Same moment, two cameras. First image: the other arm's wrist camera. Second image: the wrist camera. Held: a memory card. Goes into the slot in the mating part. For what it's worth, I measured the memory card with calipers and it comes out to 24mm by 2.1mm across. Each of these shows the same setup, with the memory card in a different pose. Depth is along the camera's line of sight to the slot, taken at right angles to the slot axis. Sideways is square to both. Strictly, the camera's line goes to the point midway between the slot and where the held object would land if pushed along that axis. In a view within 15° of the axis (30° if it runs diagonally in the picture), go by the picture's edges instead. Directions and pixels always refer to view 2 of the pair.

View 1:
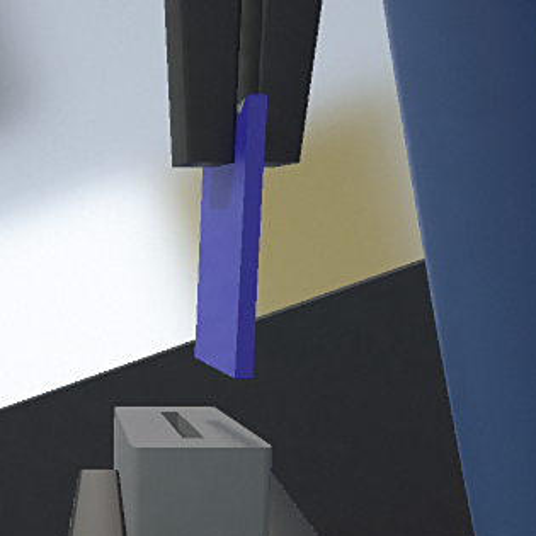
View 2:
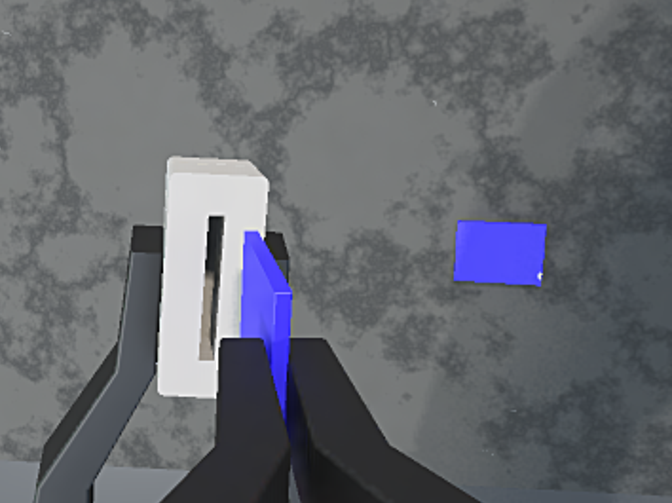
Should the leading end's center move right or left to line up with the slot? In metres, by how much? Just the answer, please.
0.005 m left

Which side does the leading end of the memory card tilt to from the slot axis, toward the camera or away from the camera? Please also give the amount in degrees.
2 degrees toward

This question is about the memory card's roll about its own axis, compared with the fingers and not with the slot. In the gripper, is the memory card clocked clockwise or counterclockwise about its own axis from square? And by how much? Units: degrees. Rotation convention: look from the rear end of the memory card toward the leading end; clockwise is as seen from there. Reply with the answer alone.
1 degree clockwise

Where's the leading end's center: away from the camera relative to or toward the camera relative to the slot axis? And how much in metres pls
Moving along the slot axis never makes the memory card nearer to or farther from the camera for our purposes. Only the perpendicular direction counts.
0.002 m away

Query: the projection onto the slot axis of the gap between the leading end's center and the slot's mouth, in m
0.008

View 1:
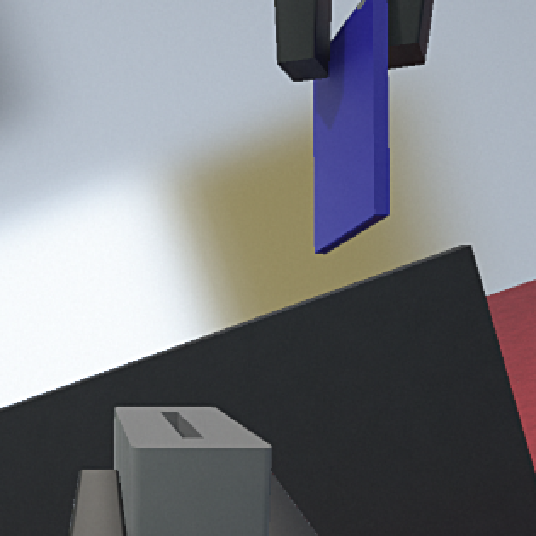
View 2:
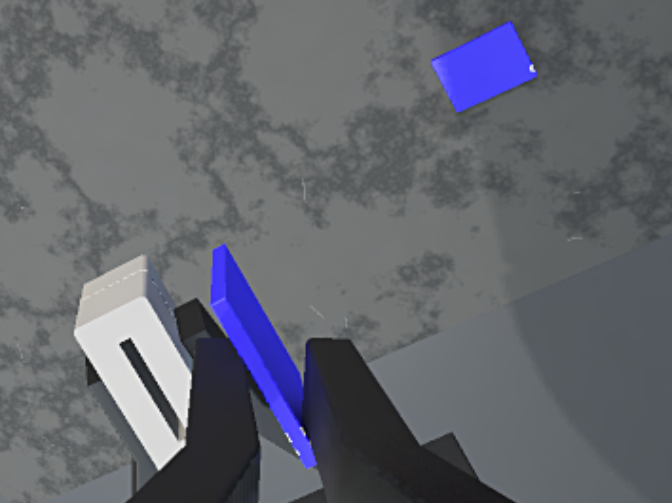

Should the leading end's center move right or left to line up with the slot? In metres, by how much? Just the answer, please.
0.019 m left

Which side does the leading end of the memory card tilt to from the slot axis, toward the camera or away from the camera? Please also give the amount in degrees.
8 degrees away

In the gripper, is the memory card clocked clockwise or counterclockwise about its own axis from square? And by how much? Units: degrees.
30 degrees counterclockwise

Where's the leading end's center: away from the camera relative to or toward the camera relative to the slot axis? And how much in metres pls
0.026 m toward

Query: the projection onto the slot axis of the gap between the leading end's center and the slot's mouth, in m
0.026

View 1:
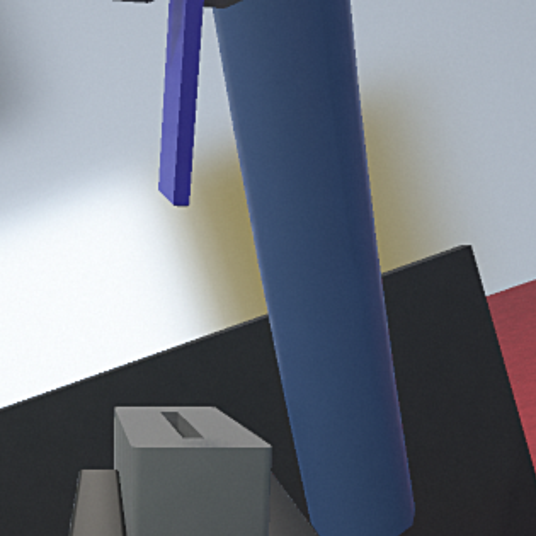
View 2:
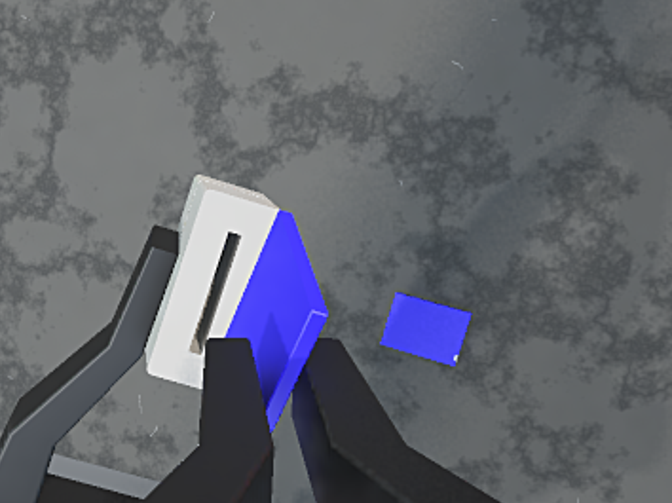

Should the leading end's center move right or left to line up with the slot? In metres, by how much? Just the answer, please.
0.003 m left

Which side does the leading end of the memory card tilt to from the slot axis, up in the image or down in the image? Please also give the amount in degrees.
13 degrees up

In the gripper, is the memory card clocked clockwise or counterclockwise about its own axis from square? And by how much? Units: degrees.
19 degrees clockwise

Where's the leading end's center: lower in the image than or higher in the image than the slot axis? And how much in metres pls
0.010 m higher

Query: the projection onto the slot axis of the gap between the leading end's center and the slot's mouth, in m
0.031

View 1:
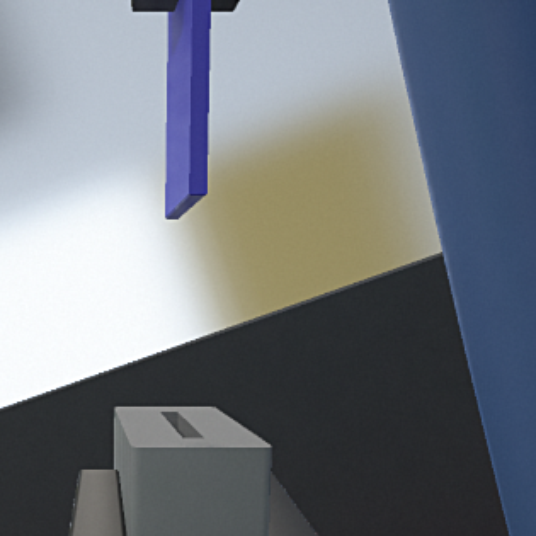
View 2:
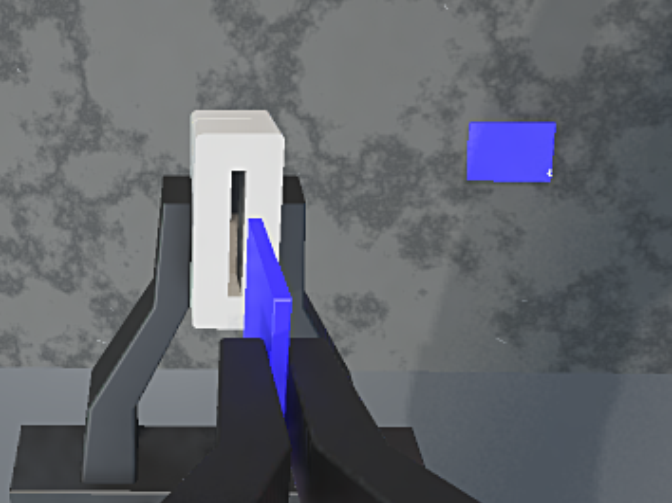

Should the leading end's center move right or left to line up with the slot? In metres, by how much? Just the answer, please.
0.000 m

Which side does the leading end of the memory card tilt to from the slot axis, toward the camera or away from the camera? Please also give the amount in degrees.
0 degrees

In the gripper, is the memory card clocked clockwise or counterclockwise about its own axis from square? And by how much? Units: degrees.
0 degrees

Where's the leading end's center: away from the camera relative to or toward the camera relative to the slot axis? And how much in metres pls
0.000 m

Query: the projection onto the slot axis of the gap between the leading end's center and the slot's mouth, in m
0.028

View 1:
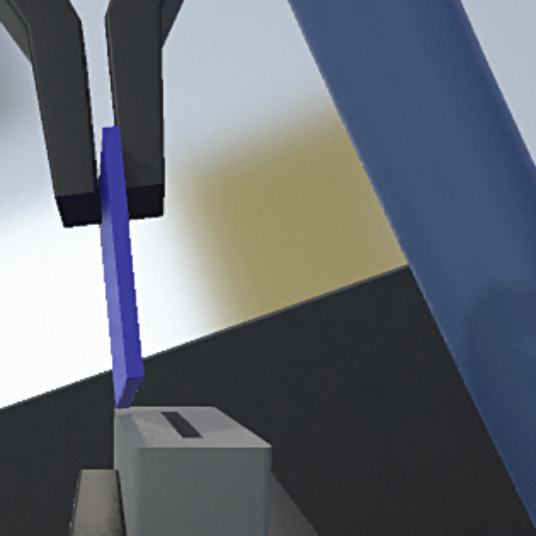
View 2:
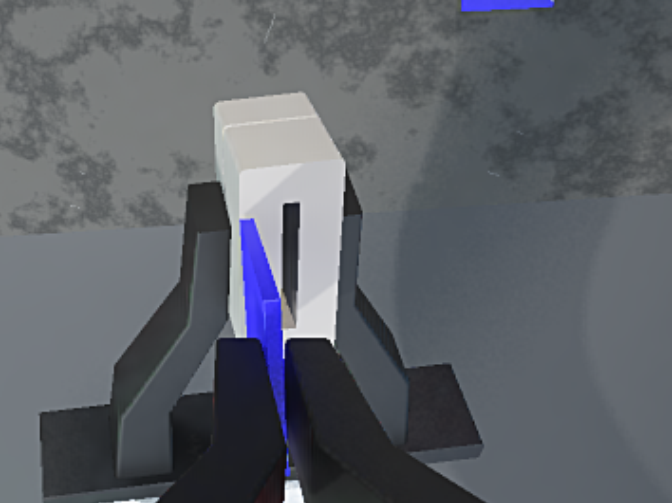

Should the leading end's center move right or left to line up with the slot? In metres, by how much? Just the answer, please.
0.007 m right

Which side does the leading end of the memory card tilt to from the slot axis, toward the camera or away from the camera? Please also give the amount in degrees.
16 degrees away

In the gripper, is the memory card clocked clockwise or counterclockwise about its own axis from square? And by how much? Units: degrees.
5 degrees counterclockwise

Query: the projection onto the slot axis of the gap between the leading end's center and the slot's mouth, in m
0.004
